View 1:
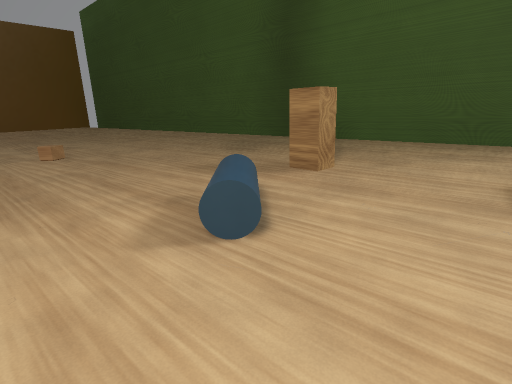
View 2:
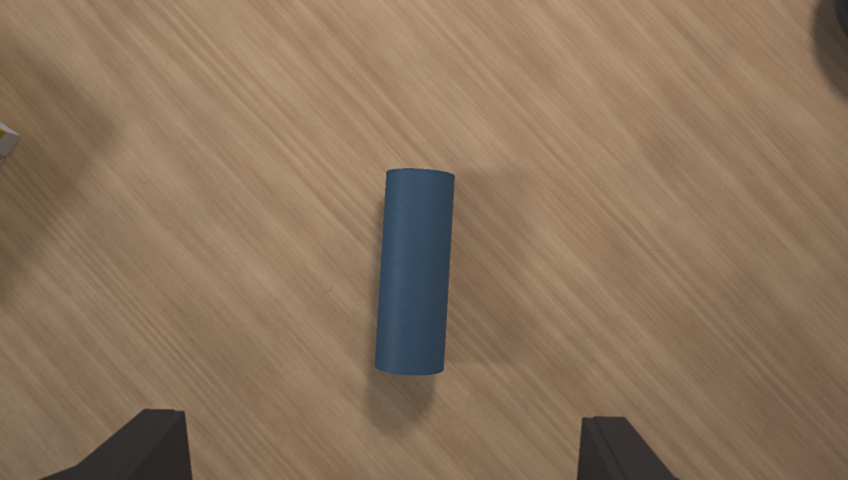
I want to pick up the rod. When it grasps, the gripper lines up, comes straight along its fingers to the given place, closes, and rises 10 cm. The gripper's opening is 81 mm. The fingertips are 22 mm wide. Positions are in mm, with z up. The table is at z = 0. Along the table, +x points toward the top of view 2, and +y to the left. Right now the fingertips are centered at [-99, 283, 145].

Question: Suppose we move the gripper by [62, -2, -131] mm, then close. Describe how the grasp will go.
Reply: It's held firmly, and lifts cleanly.

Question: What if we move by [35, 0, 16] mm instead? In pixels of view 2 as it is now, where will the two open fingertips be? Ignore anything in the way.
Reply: [151, 297] and [601, 302]

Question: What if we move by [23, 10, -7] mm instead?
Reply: [160, 340] and [520, 345]

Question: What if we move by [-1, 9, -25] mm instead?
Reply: [204, 422] and [515, 427]

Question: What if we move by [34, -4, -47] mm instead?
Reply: [278, 282] and [545, 285]
